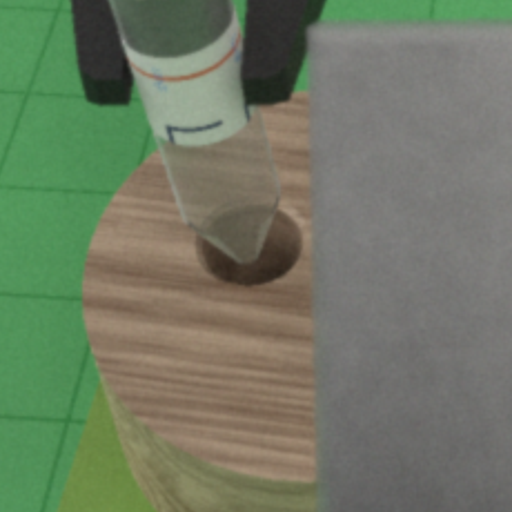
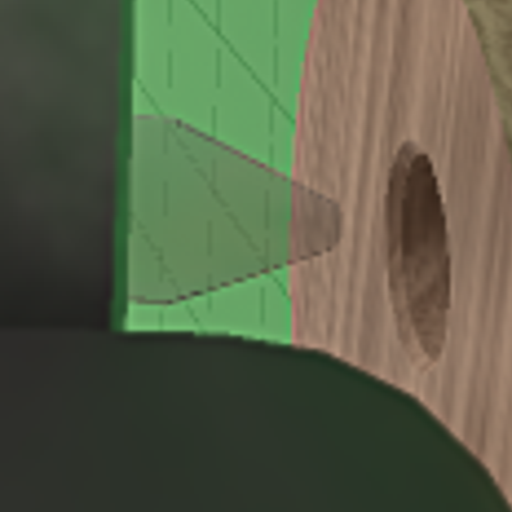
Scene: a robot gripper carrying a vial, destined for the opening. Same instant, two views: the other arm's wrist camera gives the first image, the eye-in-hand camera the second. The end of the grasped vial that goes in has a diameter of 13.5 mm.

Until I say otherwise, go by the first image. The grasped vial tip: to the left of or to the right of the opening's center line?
Left
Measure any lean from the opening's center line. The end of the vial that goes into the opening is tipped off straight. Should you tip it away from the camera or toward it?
away
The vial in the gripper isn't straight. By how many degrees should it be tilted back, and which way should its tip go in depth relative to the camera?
4°, tip away from the camera
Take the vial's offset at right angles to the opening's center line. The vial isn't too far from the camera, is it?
No, it isn't.
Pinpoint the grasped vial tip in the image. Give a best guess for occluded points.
[246, 254]
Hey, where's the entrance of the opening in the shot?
[252, 240]
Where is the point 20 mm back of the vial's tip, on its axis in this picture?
[218, 157]
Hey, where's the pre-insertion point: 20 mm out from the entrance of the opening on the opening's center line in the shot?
[238, 150]
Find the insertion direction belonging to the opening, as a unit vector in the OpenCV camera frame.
[0.00, 0.62, 0.78]
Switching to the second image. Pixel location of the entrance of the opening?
[416, 255]
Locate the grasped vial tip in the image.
[335, 225]
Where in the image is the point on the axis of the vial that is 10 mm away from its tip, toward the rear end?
[198, 213]
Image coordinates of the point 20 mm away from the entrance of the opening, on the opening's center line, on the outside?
[128, 250]
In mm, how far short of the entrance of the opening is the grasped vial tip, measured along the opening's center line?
4 mm
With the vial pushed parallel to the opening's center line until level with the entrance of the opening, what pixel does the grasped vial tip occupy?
[394, 226]
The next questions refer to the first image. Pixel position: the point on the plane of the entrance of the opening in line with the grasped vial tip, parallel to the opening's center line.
[249, 272]
